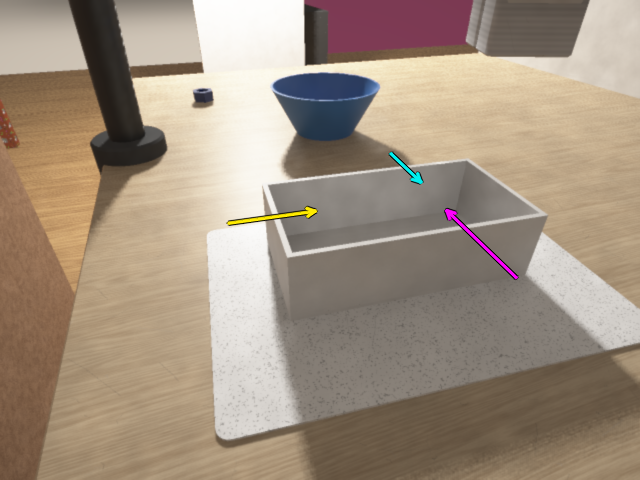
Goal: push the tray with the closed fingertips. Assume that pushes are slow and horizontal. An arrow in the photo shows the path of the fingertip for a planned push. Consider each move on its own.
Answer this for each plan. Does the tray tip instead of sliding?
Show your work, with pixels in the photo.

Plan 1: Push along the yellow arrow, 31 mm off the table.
Center of mass: [391, 236]
Path: [228, 223] to [315, 211]
The push is 31 mm up, and the edge of the base is 101 mm past the center of mass.
Tipping takes table friction over about 3.3, and most tables have less.
Answer: No

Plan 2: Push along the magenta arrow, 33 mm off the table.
Center of mass: [391, 236]
Path: [516, 277] to [446, 210]
The push is 33 mm up, and the edge of the base is 61 mm past the center of mass.
Tipping takes table friction over about 1.8, and most tables have less.
Answer: No
